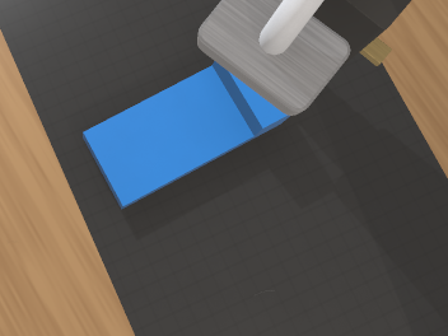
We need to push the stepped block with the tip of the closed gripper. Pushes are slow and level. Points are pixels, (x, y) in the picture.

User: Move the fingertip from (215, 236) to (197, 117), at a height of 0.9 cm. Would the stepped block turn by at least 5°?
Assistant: No
